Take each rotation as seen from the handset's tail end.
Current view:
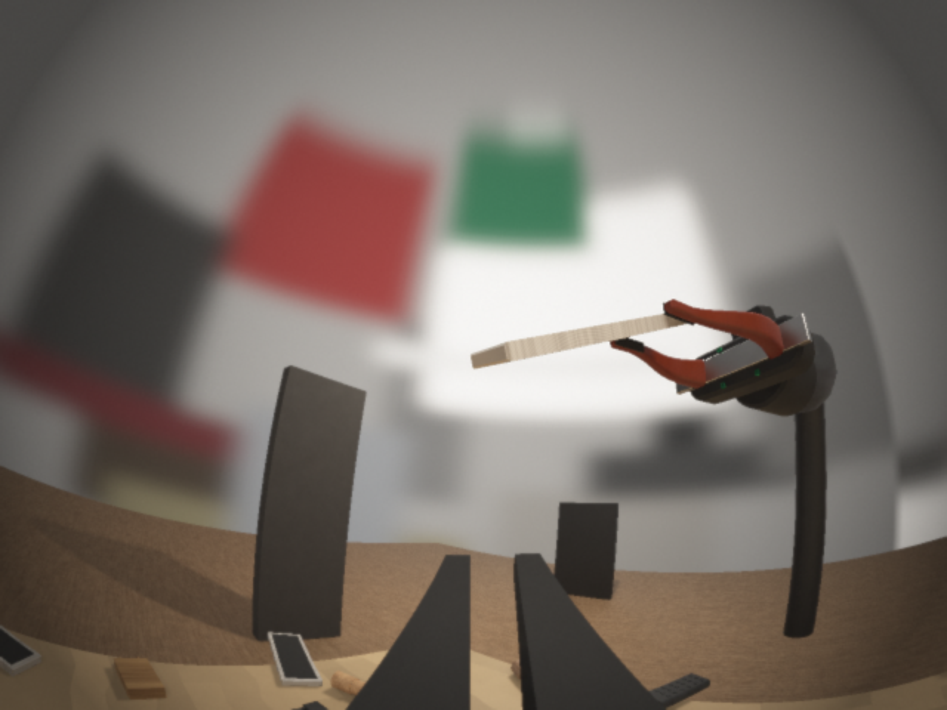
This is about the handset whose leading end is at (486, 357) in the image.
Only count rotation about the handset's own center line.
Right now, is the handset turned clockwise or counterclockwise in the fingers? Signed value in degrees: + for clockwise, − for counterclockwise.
-13
